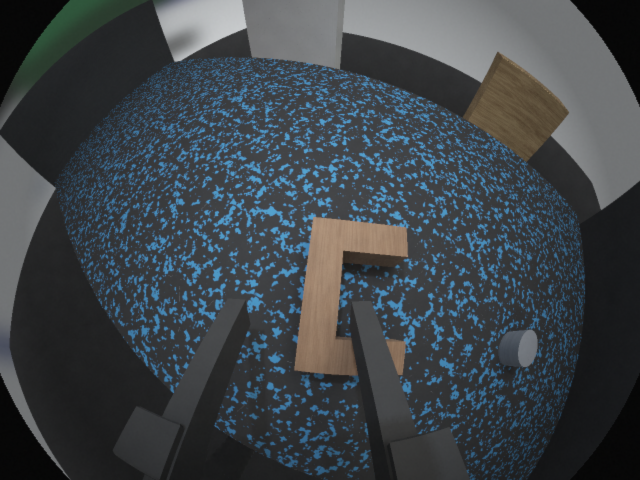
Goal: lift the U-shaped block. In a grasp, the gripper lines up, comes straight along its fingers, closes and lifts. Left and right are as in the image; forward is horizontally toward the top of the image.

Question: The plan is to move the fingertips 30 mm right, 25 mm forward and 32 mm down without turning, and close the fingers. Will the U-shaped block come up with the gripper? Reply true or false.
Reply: true

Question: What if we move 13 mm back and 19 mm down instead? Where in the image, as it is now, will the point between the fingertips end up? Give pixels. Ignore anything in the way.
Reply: [300, 332]

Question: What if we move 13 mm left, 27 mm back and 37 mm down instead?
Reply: [286, 346]

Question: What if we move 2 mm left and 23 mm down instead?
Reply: [298, 315]

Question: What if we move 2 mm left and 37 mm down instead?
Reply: [299, 315]
